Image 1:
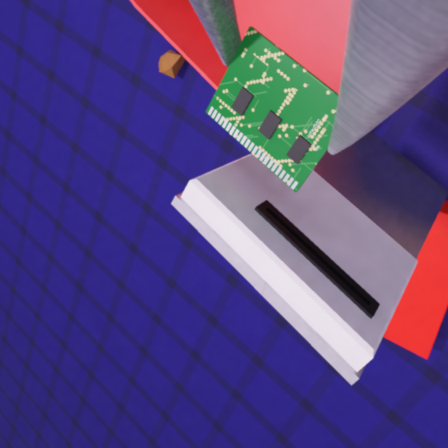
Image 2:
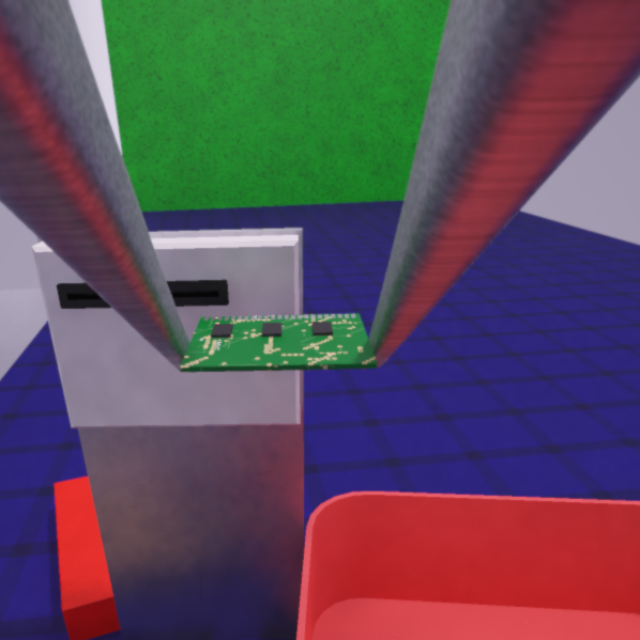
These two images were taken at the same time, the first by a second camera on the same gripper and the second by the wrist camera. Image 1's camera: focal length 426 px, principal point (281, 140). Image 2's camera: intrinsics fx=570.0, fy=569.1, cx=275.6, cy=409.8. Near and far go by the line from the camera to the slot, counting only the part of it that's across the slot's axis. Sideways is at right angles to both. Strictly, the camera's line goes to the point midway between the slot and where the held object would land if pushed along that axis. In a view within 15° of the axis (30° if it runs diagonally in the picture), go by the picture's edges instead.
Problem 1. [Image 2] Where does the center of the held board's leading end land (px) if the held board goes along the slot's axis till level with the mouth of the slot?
(280, 307)
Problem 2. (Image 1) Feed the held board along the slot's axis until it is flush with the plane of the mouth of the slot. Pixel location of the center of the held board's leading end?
(237, 170)
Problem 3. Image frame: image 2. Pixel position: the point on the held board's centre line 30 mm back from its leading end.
(278, 354)
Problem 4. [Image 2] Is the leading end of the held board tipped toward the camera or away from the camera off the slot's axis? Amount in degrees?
0°
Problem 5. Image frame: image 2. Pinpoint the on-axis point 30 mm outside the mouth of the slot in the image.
(117, 325)
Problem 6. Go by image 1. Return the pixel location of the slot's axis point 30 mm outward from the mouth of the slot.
(364, 196)
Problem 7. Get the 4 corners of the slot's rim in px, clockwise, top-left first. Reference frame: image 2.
(66, 293), (218, 289), (218, 296), (68, 300)
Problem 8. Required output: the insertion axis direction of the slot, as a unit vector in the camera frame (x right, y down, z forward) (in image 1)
[-0.48, 0.75, 0.46]
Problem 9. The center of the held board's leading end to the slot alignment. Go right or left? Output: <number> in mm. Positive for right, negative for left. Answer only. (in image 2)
-41.4
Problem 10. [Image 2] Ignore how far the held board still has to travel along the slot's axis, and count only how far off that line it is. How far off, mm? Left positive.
-41.4 mm
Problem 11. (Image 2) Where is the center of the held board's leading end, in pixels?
(279, 317)
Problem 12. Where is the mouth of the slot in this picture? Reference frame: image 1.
(316, 254)
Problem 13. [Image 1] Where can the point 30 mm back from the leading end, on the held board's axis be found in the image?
(288, 87)
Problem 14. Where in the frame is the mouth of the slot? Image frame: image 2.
(142, 295)
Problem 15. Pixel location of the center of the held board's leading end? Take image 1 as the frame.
(249, 150)
